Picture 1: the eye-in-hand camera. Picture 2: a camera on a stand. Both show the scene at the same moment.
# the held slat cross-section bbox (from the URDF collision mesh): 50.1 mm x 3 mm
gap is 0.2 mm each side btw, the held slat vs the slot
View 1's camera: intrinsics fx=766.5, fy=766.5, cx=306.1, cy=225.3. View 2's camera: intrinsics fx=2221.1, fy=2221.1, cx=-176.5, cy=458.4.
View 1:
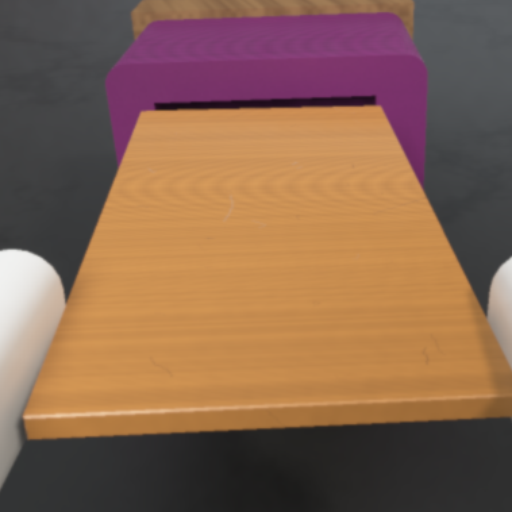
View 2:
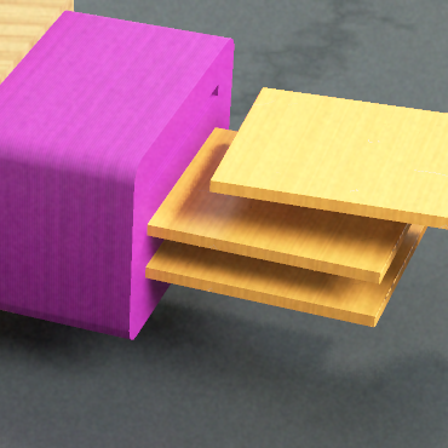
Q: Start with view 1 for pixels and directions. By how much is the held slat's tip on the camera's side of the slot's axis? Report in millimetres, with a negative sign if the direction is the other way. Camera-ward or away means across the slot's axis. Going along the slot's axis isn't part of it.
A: 2.3

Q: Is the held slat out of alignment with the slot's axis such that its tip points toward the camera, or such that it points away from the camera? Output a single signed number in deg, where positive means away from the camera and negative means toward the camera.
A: 1

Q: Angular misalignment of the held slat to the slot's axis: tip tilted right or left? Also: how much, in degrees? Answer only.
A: left, 4°

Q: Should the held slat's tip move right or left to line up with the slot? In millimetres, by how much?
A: right, 0.4 mm

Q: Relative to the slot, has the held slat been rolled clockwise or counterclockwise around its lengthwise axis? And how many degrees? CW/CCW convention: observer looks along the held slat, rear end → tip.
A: clockwise, 2°

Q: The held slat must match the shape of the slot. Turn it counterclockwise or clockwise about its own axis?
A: counterclockwise

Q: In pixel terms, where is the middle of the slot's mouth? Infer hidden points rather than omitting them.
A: [265, 106]

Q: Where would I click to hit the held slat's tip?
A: [262, 115]

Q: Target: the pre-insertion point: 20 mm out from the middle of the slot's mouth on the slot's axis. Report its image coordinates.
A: [260, 137]

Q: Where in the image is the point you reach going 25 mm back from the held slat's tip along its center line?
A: [264, 159]

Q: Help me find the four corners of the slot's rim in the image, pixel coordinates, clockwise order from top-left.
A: [153, 102], [376, 95], [376, 109], [155, 117]

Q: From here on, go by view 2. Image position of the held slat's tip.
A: [236, 137]

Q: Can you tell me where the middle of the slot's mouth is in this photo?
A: [184, 136]

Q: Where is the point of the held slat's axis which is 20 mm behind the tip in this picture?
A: [318, 150]

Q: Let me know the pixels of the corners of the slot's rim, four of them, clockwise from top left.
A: [218, 84], [217, 95], [148, 192], [149, 180]

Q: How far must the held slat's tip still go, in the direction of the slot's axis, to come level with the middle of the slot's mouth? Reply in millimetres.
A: 13.1 mm

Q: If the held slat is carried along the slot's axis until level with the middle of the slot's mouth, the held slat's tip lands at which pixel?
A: [185, 128]

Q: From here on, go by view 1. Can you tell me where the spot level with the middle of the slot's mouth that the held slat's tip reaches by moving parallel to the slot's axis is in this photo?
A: [265, 96]
